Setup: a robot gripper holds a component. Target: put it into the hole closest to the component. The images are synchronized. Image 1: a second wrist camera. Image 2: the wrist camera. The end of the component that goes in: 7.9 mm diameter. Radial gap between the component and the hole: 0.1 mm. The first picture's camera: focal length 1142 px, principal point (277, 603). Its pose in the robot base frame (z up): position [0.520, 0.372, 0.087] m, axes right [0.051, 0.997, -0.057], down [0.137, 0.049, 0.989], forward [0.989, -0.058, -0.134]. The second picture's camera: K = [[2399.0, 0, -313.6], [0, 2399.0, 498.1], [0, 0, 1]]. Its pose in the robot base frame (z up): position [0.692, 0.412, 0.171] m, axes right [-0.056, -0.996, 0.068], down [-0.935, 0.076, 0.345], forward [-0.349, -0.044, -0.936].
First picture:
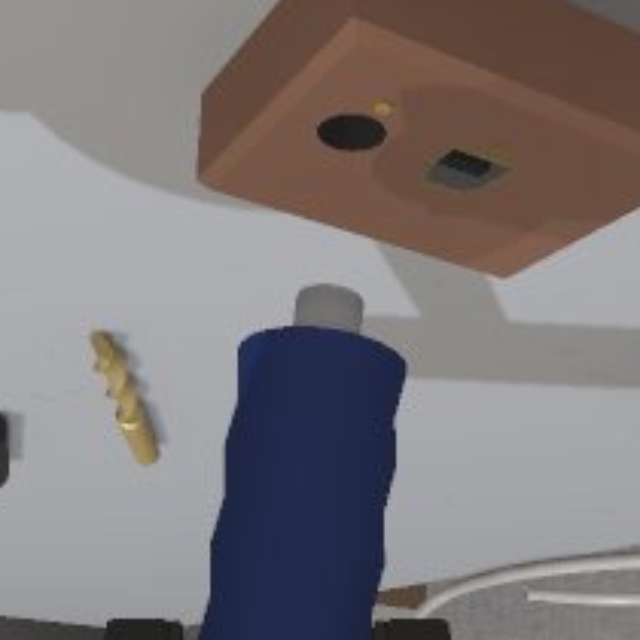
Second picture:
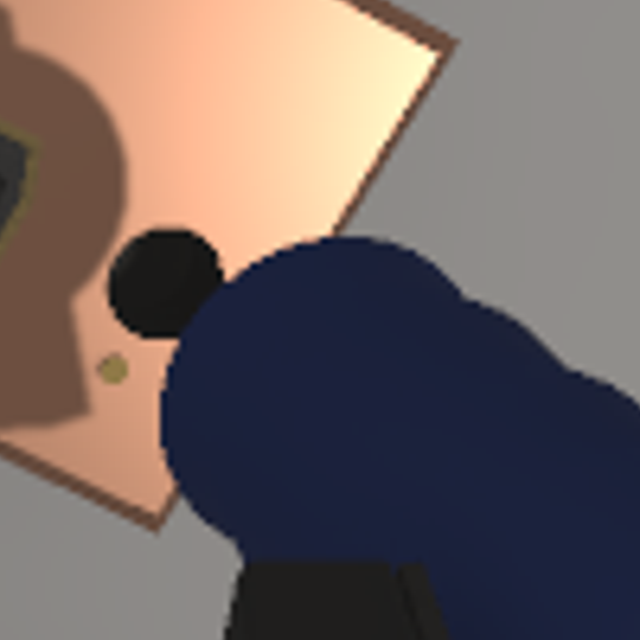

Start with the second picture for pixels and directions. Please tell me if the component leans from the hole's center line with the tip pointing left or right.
left
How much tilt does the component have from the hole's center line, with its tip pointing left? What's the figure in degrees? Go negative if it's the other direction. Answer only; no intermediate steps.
4
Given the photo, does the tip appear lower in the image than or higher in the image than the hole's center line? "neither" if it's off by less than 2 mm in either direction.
neither
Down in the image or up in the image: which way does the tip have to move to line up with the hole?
down
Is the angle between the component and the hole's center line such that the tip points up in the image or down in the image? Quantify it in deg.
up, 2°
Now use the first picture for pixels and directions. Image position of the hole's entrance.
(351, 133)
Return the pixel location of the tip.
(330, 298)
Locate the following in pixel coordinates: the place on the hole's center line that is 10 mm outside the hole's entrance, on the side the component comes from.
(347, 213)
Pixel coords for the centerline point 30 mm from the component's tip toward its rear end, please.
(298, 549)
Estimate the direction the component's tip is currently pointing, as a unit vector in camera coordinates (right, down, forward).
[0.13, -0.98, 0.17]
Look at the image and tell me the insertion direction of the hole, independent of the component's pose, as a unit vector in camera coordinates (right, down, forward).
[0.06, -0.99, 0.13]
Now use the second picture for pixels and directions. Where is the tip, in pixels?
(273, 355)
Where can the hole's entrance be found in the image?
(164, 283)
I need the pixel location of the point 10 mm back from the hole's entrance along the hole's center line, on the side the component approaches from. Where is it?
(204, 324)
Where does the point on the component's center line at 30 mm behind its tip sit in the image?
(494, 550)
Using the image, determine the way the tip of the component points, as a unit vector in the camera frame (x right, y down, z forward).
[-0.14, -0.38, 0.92]
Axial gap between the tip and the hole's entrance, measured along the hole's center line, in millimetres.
20.1 mm
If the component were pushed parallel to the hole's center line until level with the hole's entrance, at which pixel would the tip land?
(186, 270)
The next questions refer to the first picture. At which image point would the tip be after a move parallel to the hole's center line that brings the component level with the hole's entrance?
(339, 136)
